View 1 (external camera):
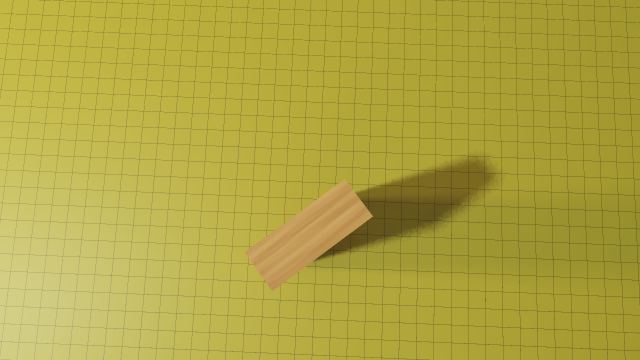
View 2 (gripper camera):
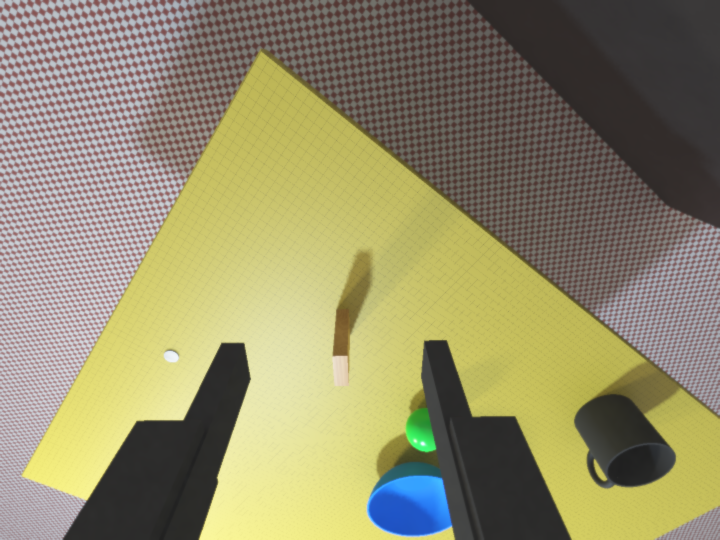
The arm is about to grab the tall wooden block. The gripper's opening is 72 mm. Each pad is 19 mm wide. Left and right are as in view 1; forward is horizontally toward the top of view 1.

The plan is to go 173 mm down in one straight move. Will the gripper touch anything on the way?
No
